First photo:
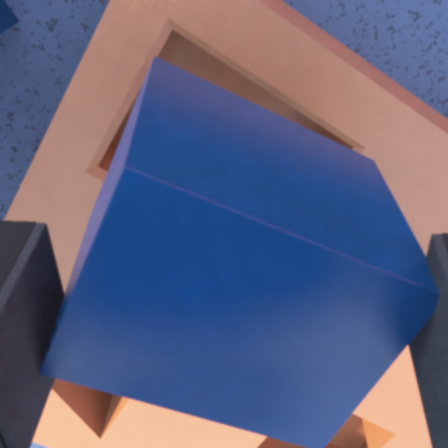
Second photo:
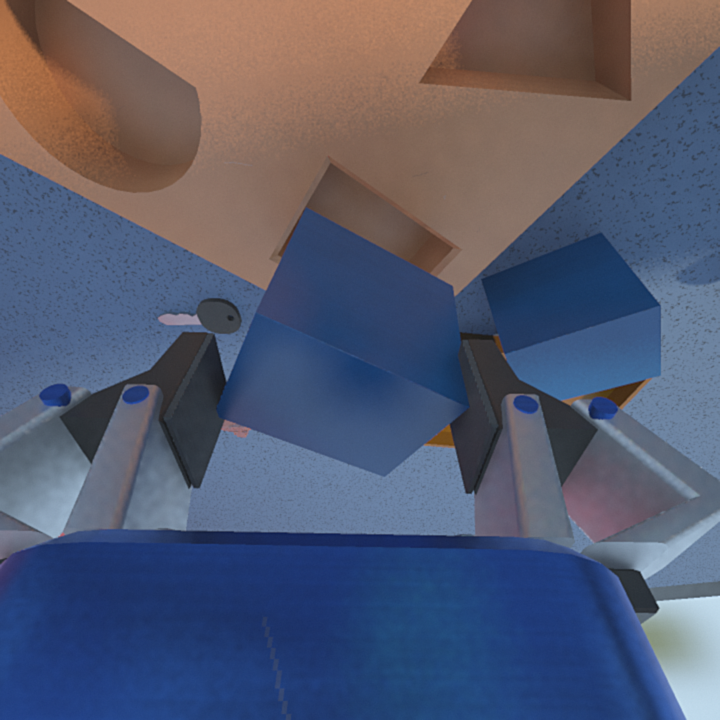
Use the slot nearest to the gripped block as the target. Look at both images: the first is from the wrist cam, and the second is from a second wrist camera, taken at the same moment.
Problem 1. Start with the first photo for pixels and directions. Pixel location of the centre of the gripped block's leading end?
[231, 187]
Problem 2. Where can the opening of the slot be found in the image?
[225, 159]
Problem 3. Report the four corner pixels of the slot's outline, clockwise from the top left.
[171, 30], [354, 150], [267, 262], [95, 169]
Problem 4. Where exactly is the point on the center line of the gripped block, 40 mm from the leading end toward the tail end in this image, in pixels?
[238, 299]
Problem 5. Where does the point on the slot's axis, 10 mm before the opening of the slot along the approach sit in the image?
[223, 176]
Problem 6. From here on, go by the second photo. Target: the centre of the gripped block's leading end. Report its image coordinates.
[354, 294]
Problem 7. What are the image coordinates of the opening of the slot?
[363, 254]
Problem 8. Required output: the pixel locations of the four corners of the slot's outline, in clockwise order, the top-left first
[329, 164], [454, 251], [388, 320], [276, 257]
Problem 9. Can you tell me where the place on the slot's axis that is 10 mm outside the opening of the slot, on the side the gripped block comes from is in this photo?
[362, 269]
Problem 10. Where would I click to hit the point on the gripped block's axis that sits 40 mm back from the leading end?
[338, 383]
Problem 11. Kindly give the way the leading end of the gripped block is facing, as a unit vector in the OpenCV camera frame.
[0.10, -0.69, 0.72]
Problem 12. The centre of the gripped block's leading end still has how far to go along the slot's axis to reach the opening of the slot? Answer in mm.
21 mm
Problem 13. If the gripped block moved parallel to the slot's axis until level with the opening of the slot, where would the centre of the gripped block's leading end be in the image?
[357, 259]
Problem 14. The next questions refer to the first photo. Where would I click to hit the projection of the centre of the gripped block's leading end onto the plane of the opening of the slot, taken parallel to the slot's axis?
[233, 151]
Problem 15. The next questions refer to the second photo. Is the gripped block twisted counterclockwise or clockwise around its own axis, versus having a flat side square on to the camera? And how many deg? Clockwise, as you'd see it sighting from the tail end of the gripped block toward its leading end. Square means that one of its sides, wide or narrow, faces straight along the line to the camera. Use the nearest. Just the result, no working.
clockwise, 18 deg
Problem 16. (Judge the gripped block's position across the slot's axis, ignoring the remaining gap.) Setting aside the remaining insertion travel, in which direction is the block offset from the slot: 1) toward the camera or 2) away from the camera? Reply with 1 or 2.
2
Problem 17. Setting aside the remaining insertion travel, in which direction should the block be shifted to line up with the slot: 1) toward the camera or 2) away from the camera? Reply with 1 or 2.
1
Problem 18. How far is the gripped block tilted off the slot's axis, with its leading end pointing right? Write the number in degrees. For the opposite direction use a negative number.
3
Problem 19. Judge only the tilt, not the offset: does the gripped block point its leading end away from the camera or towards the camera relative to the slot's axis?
away
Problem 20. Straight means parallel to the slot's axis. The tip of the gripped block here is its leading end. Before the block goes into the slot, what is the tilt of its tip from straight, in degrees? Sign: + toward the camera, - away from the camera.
-2°
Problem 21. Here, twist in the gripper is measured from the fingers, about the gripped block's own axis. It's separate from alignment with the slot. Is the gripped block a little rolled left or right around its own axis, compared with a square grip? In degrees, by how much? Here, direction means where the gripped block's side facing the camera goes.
right, 26 deg
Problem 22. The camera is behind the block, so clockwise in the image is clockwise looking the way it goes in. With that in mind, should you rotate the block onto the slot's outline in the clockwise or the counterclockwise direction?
Rotate it in the clockwise direction.
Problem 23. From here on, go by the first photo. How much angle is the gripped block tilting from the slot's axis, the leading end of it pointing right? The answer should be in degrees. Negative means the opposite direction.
-3
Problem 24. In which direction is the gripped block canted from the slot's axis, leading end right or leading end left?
left
